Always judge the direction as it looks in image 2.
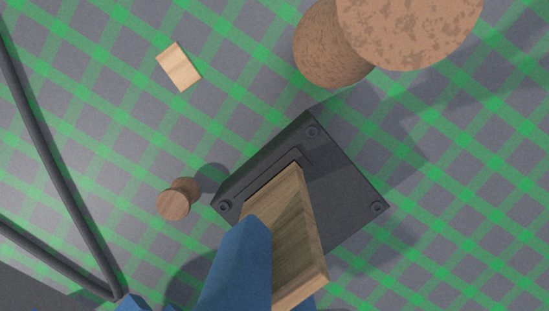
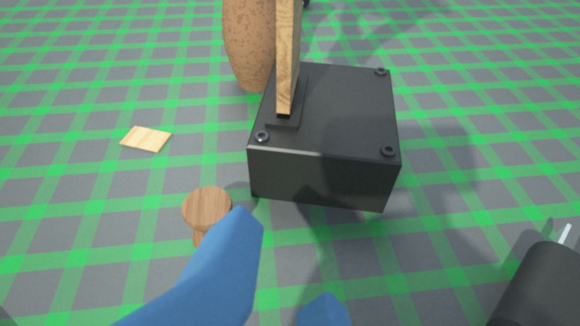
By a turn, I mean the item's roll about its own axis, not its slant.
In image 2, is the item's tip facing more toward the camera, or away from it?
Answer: Away
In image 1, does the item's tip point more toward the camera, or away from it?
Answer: Away
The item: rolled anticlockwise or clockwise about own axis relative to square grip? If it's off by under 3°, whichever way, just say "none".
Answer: none
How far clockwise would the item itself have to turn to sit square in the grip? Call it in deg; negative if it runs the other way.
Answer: 0.4
